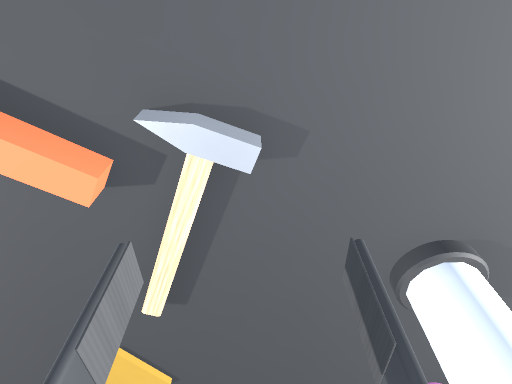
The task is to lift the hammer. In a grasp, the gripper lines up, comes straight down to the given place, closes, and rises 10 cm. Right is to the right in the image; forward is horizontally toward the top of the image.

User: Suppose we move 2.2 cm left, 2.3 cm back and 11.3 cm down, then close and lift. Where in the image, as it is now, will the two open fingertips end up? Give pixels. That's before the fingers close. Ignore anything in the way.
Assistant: (163, 171) and (271, 169)

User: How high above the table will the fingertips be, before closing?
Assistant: 2.9 cm

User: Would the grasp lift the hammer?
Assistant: No.

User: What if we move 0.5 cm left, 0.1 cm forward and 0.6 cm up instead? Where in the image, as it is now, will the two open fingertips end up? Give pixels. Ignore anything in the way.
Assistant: (116, 273) and (335, 270)

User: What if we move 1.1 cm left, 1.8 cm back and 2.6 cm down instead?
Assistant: (139, 250) and (304, 247)
